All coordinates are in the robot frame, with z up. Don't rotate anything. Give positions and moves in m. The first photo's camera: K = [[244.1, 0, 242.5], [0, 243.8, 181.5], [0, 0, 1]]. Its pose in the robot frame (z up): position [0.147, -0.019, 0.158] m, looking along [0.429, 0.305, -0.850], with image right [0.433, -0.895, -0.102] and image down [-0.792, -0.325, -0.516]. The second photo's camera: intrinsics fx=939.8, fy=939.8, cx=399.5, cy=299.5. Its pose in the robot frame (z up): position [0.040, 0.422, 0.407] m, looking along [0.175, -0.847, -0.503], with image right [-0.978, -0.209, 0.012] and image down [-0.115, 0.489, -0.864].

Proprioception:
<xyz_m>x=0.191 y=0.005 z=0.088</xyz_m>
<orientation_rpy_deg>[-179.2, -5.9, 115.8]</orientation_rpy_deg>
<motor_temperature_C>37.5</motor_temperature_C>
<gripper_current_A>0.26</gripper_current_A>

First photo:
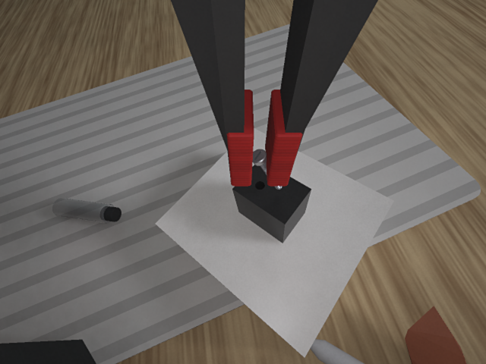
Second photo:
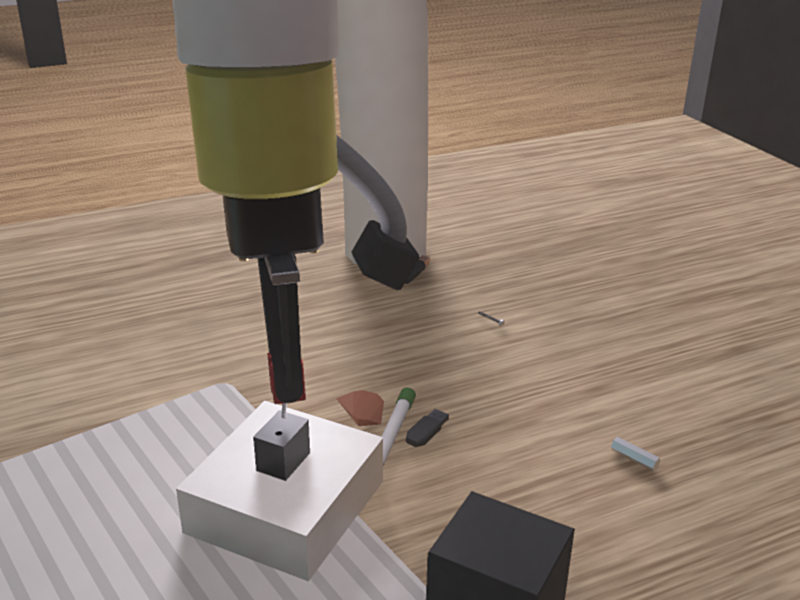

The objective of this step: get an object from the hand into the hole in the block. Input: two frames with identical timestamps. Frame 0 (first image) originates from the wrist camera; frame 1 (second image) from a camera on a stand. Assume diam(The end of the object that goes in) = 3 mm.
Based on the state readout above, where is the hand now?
x=0.191 y=0.005 z=0.088

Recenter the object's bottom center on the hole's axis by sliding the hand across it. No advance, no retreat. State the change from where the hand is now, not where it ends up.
x=0.000 y=0.009 z=0.000
